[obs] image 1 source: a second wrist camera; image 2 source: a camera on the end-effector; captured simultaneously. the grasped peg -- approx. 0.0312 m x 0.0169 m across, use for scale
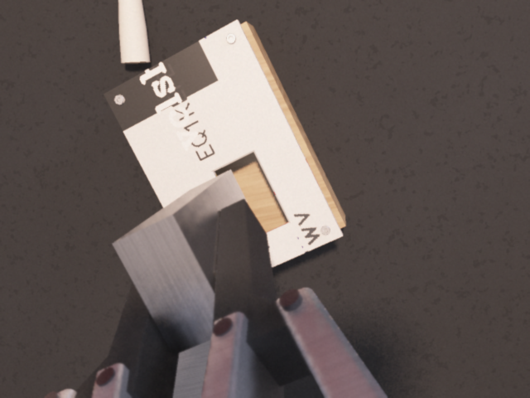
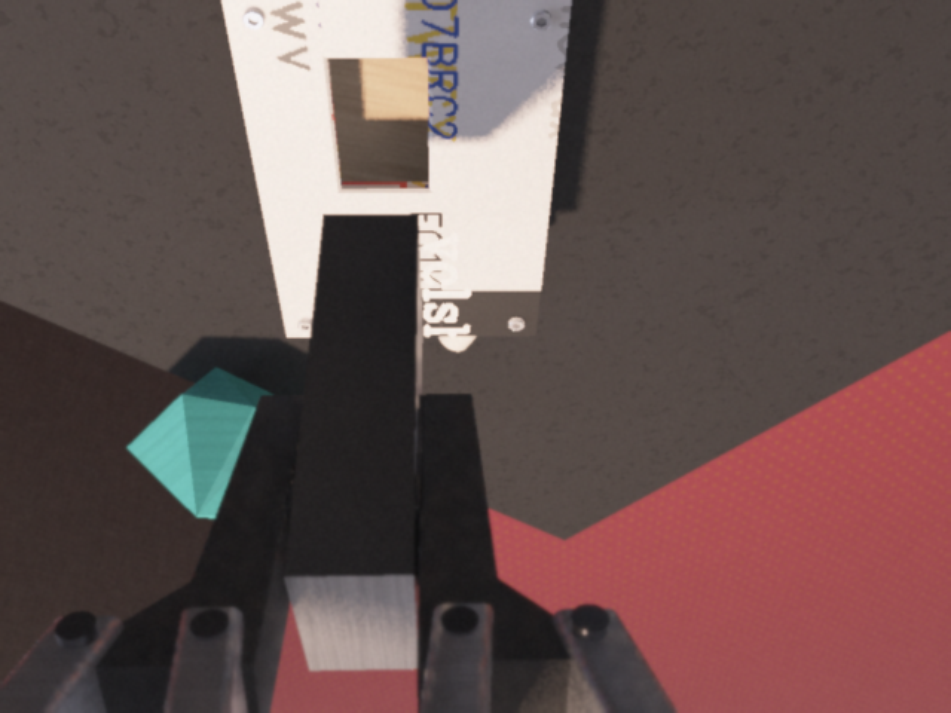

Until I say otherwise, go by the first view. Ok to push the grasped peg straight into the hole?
Yes. It's lined up and straight, so push it straight in.
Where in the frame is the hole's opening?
(250, 197)
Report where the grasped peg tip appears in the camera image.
(230, 218)
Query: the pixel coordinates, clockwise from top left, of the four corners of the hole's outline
(212, 172), (253, 151), (289, 223), (248, 241)
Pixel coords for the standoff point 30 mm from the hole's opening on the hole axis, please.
(238, 212)
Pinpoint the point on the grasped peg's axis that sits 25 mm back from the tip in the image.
(214, 236)
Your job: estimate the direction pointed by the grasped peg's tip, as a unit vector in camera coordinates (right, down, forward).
[0.13, -0.20, 0.97]
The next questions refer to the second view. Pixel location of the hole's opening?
(381, 129)
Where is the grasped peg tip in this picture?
(375, 275)
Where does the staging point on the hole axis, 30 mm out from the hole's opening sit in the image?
(376, 226)
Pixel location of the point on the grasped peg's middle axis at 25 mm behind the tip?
(370, 380)
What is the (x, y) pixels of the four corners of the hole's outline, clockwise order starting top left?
(326, 59), (427, 59), (429, 190), (340, 191)
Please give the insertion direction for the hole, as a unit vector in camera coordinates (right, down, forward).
[-0.03, -0.78, 0.63]
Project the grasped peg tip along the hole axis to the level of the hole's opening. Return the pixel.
(383, 133)
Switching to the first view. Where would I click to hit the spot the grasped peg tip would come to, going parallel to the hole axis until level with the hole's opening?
(249, 195)
